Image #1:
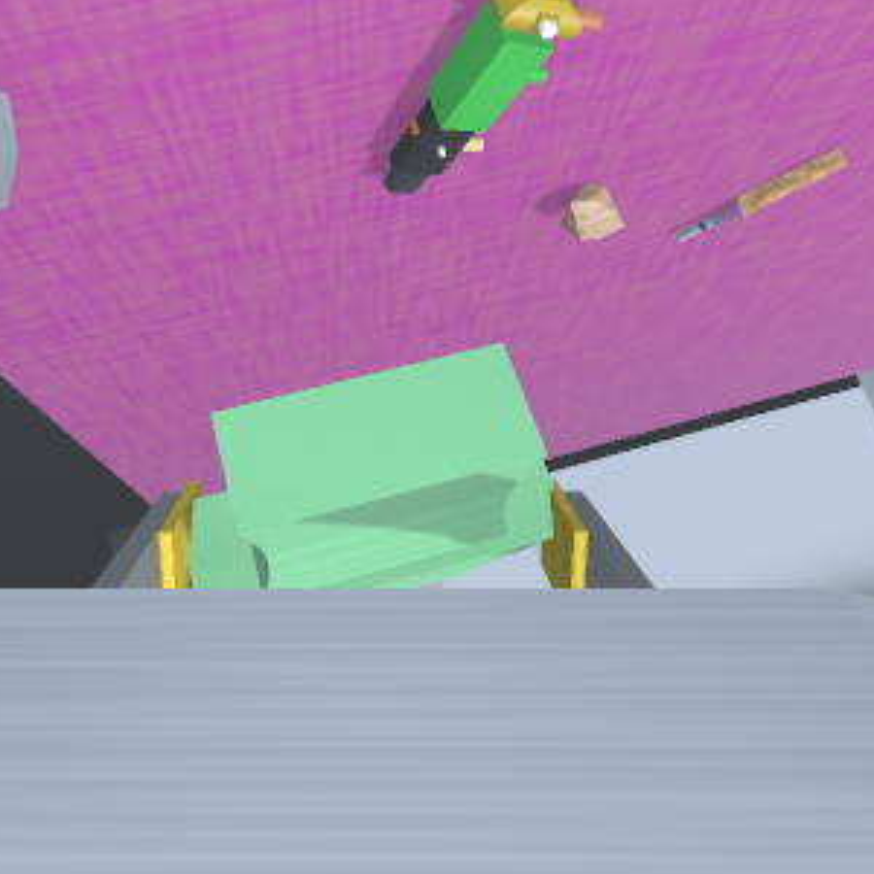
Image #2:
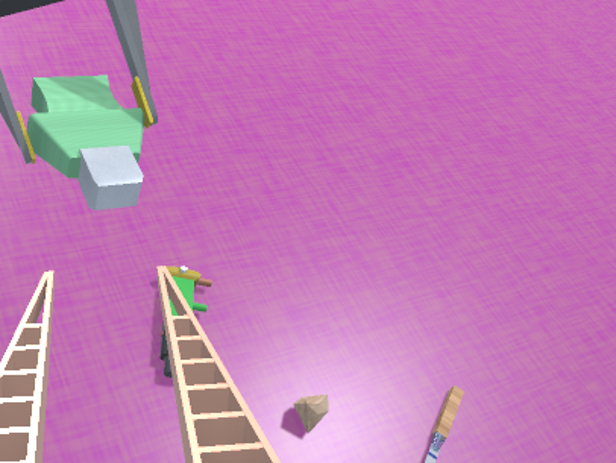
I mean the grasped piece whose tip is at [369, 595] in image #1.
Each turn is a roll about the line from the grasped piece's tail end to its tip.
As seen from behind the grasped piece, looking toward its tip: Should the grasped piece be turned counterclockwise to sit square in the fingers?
No
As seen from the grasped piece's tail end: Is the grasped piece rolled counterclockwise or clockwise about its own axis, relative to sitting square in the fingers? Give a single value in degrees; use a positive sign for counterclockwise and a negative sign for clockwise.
16
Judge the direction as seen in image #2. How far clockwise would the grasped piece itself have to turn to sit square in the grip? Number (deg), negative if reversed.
-16
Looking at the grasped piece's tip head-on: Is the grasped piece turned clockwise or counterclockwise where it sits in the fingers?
Clockwise
